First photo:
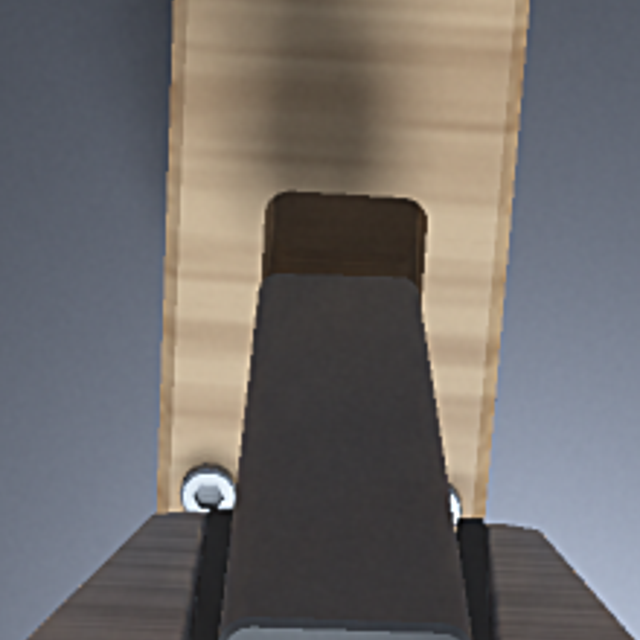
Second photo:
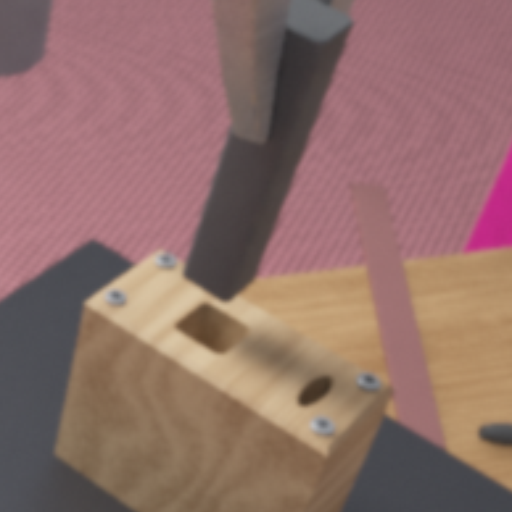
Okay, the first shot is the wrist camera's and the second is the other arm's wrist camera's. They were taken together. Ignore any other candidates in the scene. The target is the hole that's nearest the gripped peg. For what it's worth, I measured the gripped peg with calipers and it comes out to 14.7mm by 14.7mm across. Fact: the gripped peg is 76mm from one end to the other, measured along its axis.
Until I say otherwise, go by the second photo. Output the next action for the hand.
Swing the gripped peg's tail end 3 degrees left and 3 degrees farther from the camera, pivoting on its tip. Shift the gripped peg 0.23 cm right and 0.11 cm closer to the camera. Then push it straight in.

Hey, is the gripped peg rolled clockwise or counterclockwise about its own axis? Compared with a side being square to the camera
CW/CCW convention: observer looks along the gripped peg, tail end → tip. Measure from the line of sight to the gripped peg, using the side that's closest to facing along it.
clockwise

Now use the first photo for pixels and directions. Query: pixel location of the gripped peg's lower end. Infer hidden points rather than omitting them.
[336, 351]

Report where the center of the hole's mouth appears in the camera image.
[342, 271]

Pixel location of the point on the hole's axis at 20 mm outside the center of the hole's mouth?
[338, 342]

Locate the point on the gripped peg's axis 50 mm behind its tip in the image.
[340, 564]

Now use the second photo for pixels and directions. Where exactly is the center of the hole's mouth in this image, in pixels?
[212, 328]

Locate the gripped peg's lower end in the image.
[217, 277]

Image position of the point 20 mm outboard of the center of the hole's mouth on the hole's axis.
[230, 269]

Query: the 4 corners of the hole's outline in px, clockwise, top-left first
[170, 326], [205, 299], [254, 329], [220, 357]

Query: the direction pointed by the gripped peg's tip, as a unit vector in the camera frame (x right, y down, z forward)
[-0.13, 0.67, 0.73]

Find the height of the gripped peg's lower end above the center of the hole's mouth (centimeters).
1.54 cm

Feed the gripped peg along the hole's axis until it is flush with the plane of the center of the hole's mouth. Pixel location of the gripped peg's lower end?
[204, 323]

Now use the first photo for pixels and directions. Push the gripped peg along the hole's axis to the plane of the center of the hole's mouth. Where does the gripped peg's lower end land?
[340, 296]

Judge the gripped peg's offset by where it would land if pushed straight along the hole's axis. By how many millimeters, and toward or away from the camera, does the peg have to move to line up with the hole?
2.6 mm toward the camera.

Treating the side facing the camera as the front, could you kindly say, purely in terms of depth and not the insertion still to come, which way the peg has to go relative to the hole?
Toward the front
